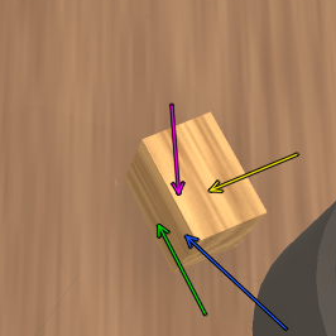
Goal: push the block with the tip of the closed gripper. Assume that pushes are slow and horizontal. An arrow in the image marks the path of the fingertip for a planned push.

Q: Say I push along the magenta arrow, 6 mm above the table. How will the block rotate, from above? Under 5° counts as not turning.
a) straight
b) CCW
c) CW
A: a
